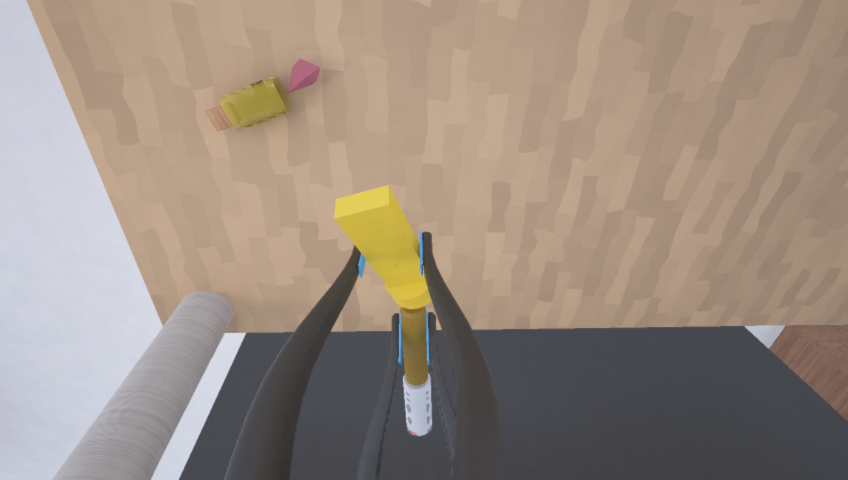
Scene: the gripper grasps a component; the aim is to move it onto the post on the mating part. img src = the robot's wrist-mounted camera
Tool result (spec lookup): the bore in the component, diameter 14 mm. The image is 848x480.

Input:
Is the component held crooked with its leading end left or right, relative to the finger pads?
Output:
Right
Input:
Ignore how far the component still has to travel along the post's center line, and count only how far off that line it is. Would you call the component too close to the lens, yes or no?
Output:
Yes
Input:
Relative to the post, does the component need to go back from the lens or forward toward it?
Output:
Back from the lens, 1.6 mm.
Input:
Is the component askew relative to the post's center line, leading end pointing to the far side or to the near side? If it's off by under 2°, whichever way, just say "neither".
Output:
Far side
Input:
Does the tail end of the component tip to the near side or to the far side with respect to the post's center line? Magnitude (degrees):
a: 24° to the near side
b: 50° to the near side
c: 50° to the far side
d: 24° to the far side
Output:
a
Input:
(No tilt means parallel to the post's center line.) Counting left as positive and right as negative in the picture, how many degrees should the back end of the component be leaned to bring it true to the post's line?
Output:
-16°
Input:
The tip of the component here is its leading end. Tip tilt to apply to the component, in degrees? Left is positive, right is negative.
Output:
+16°
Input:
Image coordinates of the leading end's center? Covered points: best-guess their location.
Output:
(415, 285)
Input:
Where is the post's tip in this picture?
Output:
(412, 307)
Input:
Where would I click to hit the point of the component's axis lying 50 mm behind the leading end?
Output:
(378, 227)
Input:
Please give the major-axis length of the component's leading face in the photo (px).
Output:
51 px
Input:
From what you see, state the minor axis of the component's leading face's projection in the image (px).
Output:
43 px
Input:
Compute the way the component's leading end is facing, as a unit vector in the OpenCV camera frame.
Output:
[0.28, 0.55, 0.79]
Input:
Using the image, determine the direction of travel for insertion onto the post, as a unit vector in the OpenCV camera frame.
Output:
[0.03, 0.86, 0.51]
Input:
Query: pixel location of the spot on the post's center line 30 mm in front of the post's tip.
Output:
(410, 259)
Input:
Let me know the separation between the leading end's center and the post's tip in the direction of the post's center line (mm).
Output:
15.4 mm
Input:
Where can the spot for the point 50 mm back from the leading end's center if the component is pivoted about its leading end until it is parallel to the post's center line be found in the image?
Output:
(411, 192)
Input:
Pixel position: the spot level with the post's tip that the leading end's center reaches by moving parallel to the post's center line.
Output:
(416, 309)
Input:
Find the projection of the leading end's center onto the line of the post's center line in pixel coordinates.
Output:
(411, 283)
